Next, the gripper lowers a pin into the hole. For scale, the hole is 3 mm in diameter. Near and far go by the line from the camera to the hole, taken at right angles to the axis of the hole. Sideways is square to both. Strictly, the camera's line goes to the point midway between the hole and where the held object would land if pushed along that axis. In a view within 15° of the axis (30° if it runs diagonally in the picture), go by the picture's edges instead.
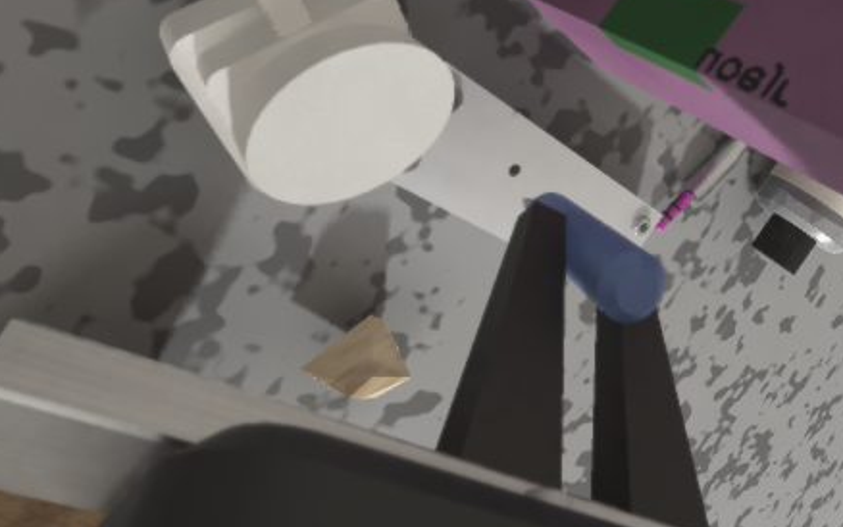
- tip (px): [523, 199]
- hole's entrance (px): [514, 170]
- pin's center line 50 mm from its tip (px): [628, 284]
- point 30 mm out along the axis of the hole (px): [593, 237]
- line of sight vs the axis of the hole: 39 degrees
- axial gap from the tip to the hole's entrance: 7.7 mm
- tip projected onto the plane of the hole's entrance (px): [505, 183]
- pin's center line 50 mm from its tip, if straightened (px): [682, 342]

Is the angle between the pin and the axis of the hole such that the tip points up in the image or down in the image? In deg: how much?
down, 2 degrees

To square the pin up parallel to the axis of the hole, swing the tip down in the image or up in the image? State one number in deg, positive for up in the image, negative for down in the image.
2

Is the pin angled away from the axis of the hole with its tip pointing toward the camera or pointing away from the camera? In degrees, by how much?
away, 19 degrees

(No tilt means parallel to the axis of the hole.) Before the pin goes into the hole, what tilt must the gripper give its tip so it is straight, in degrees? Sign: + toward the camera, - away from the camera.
+19°
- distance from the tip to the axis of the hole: 3.4 mm
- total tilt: 19 degrees
